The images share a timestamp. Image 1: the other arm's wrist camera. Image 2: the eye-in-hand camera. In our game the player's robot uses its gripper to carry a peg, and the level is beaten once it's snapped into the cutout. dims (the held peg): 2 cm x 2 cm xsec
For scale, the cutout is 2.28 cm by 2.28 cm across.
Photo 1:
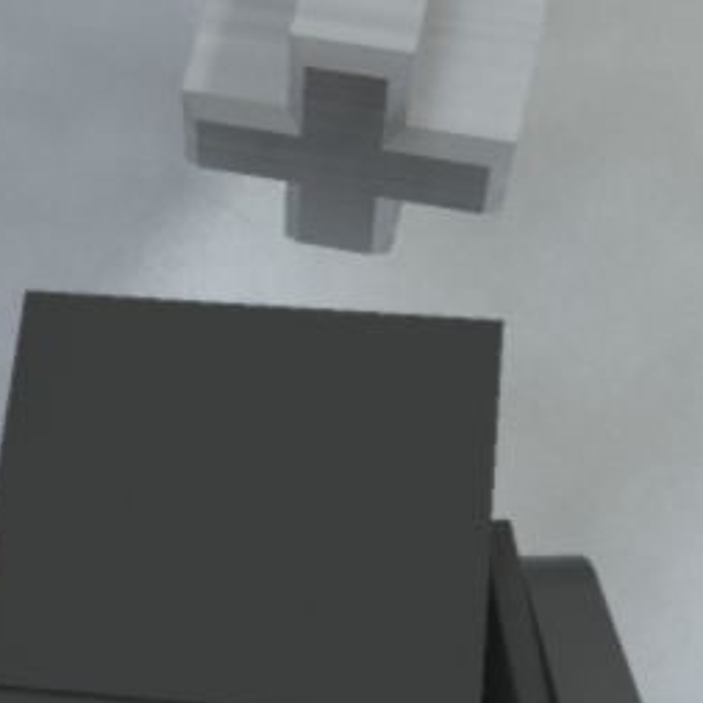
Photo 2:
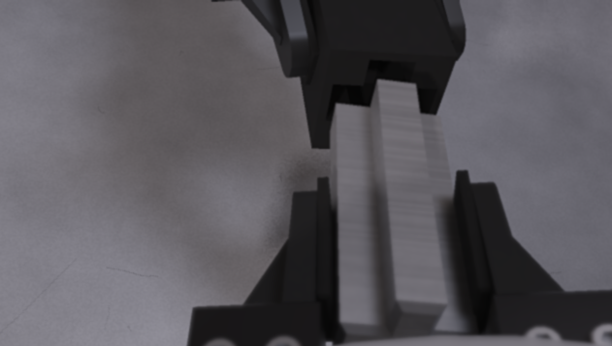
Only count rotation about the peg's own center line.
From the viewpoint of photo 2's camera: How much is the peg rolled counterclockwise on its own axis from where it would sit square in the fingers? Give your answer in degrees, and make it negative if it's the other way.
-13

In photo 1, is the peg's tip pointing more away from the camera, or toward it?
toward
